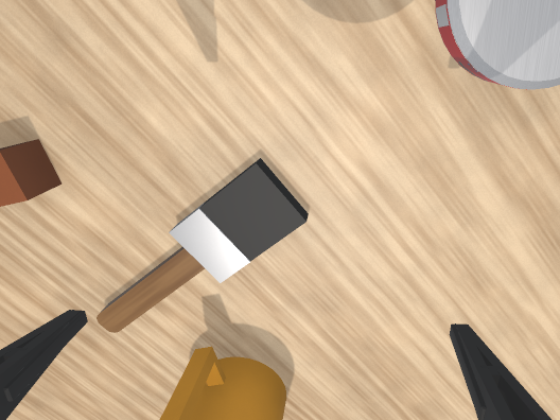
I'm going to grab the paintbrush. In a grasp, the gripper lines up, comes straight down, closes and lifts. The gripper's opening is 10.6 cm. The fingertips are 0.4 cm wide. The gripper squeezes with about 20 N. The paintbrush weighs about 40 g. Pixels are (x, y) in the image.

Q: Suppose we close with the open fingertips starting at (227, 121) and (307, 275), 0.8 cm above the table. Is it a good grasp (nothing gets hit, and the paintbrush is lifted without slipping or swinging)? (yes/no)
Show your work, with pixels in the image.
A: Way in: clear.
The fingers overlap it by 0.4 cm from their tips.
Width at the pads: 4.6 cm
Once gripped, the pads press on it about 15° from head-on.
Weight: about 40 g
Center of mass: (204, 249), 5.5 cm horizontally from the middle of where it's gripped
The pads can hold that.
Answer: yes
